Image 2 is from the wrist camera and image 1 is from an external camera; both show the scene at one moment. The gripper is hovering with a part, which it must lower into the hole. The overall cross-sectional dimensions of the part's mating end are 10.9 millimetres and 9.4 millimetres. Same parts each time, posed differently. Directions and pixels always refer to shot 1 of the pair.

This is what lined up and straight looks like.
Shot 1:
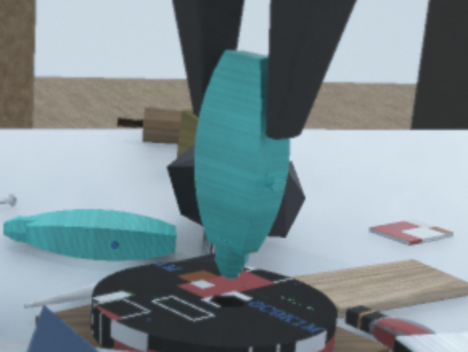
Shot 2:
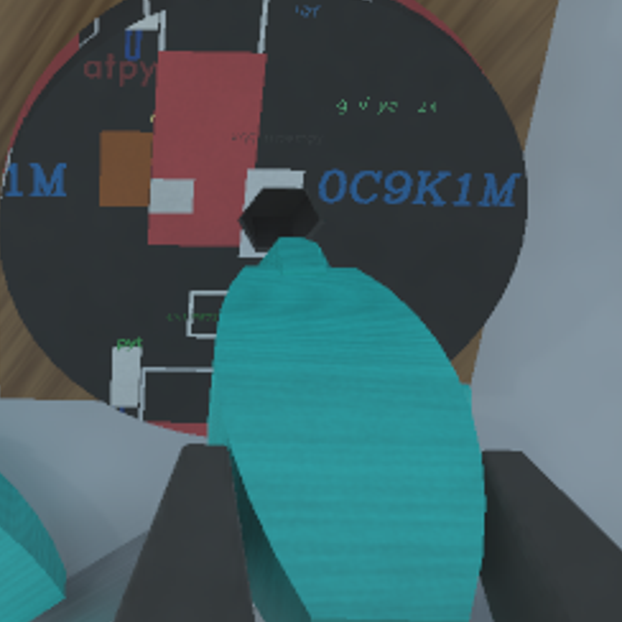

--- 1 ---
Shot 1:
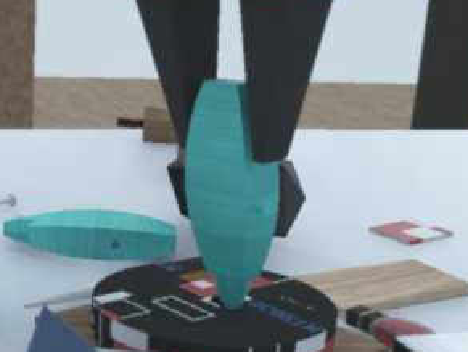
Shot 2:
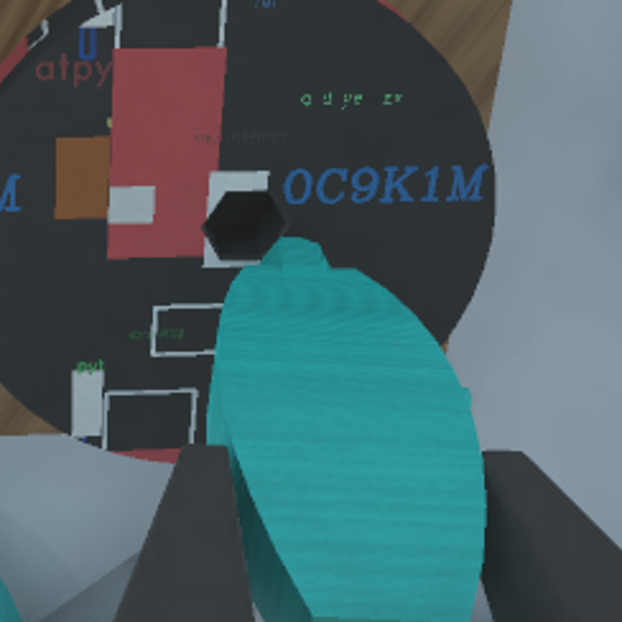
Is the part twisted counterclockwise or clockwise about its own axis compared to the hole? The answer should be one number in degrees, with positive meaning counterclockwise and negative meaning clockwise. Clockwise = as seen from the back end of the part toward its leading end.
-2
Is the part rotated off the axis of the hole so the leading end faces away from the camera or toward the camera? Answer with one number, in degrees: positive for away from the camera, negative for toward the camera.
-2
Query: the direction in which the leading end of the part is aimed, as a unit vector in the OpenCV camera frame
[0.02, 0.95, 0.30]

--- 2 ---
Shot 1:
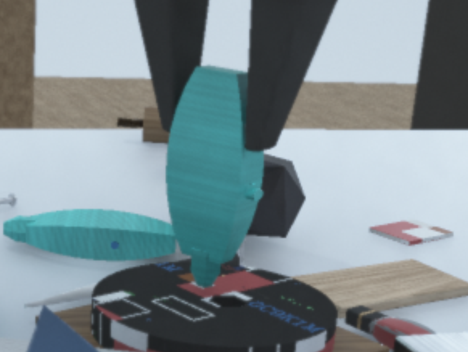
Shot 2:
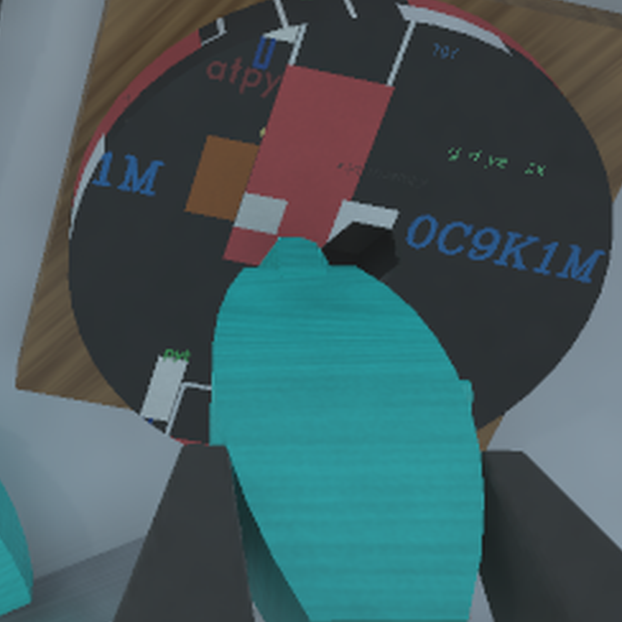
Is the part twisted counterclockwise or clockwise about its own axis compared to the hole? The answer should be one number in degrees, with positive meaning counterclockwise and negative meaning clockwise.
14
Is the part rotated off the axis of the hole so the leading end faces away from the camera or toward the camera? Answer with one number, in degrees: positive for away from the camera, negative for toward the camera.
0
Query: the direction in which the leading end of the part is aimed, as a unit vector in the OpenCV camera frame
[-0.08, 0.94, 0.33]

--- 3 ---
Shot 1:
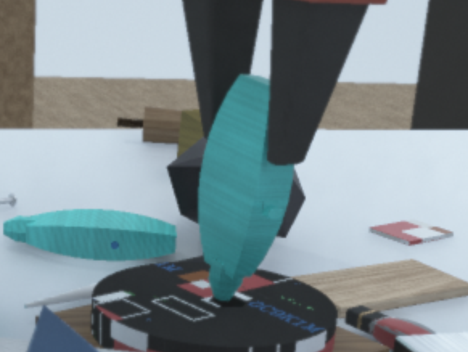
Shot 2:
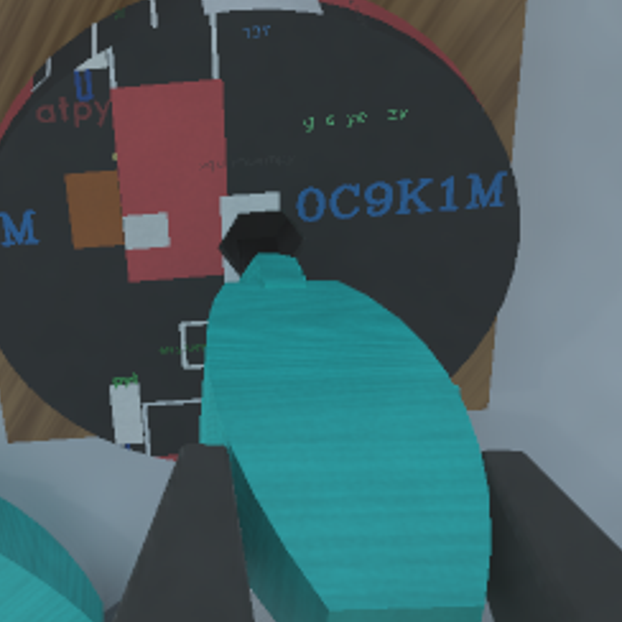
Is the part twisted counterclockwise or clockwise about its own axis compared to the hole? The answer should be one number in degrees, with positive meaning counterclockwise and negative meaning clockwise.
-7
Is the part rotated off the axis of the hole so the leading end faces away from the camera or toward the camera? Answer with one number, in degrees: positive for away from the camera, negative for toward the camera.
0
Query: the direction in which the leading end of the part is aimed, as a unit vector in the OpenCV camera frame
[-0.18, 0.93, 0.33]

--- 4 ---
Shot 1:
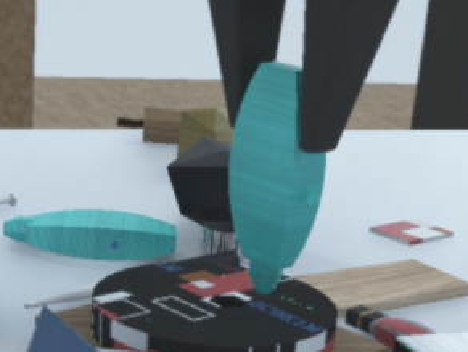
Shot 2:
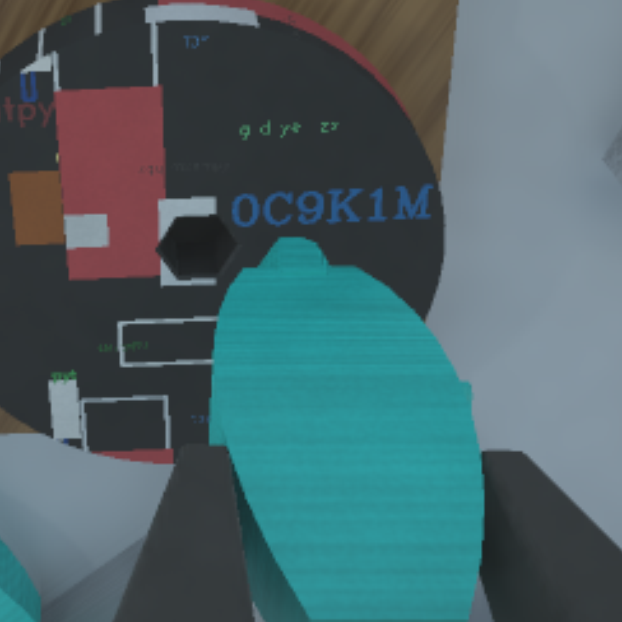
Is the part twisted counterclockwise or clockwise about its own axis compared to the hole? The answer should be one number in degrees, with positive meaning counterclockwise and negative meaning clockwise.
-3
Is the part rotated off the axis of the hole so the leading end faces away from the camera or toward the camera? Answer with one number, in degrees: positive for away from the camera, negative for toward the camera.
0
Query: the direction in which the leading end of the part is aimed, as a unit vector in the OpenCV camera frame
[-0.08, 0.94, 0.33]
